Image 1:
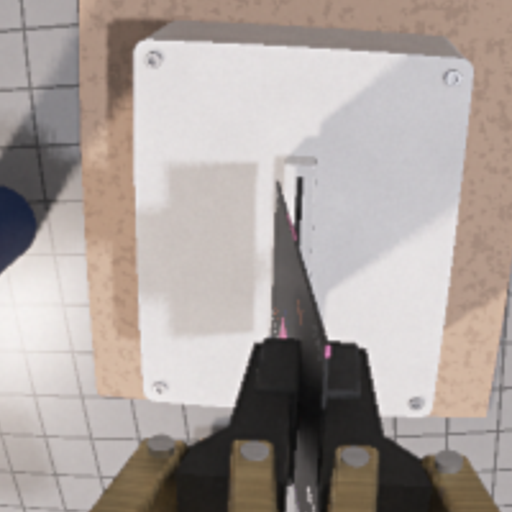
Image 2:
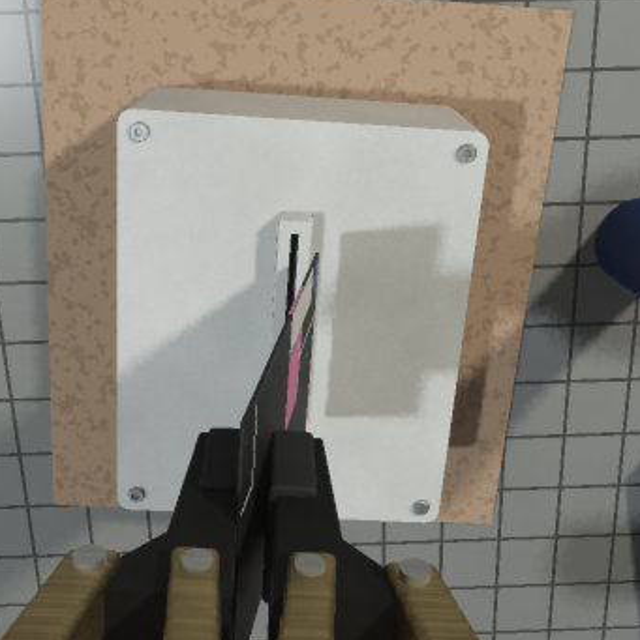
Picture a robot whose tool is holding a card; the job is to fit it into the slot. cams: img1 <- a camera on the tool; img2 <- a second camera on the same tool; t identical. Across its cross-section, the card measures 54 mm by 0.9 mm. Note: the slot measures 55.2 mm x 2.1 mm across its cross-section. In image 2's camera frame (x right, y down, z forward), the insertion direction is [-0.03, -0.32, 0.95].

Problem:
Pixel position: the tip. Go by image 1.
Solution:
x=273, y=272
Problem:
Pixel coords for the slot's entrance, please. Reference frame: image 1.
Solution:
x=295, y=268
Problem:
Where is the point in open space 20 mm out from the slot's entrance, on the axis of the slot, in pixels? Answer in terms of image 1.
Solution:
x=291, y=300
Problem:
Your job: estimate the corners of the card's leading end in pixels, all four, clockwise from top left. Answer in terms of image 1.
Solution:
x=275, y=184, x=278, y=184, x=273, y=353, x=269, y=353
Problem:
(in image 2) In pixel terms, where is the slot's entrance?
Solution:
x=288, y=334
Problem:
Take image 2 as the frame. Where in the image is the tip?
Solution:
x=309, y=352
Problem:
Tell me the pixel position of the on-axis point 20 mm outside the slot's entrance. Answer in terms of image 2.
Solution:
x=288, y=368
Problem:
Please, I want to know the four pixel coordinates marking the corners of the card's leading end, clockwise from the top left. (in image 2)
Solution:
x=315, y=257, x=319, y=258, x=304, y=441, x=301, y=441
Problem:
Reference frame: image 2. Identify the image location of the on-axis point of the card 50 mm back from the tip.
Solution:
x=274, y=455
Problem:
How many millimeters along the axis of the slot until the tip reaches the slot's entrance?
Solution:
7.1 mm
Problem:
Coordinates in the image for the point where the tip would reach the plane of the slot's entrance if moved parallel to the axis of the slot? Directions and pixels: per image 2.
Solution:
x=309, y=341
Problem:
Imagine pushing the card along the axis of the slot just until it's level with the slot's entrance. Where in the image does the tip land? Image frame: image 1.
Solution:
x=275, y=262
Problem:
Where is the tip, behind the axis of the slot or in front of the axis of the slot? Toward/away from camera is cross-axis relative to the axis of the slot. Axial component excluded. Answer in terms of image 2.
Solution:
behind
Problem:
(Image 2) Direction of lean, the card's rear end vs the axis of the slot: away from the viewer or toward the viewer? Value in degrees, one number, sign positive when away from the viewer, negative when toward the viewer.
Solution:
-0.7
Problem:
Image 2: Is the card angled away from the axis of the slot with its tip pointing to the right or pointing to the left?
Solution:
right
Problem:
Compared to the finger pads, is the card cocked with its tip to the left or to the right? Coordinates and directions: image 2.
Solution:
right
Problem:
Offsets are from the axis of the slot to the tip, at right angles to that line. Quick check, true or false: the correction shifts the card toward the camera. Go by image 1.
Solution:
False
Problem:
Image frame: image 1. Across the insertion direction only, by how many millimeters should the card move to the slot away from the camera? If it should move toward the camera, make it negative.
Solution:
+1.1 mm
